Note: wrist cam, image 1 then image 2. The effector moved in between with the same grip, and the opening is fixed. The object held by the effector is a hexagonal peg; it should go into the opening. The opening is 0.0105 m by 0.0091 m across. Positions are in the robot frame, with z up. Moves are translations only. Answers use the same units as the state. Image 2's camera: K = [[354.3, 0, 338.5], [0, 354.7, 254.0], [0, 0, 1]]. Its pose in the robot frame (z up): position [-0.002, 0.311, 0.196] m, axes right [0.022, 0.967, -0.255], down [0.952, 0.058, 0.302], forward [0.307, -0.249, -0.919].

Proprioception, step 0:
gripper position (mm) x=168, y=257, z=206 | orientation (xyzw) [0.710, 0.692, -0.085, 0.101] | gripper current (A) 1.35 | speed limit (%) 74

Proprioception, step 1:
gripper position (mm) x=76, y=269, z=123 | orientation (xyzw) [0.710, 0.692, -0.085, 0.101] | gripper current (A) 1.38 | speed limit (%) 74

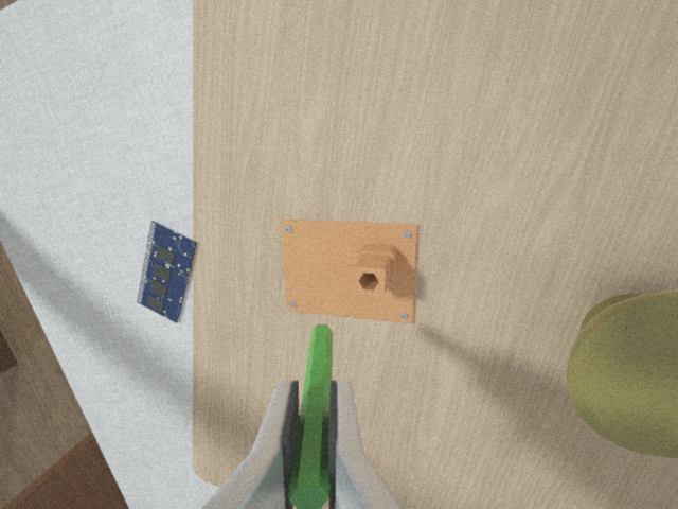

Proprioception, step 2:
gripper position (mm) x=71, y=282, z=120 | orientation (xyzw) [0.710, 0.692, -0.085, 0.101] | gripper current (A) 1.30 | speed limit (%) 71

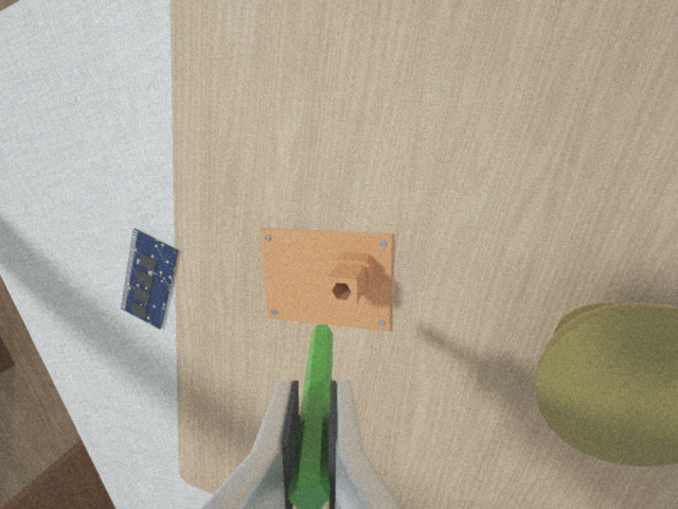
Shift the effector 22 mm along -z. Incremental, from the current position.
x=0, y=0, z=-22
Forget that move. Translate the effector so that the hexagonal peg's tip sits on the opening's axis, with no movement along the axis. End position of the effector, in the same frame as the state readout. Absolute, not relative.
x=68, y=281, z=120
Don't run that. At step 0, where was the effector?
x=168, y=257, z=206
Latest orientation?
[0.710, 0.692, -0.085, 0.101]
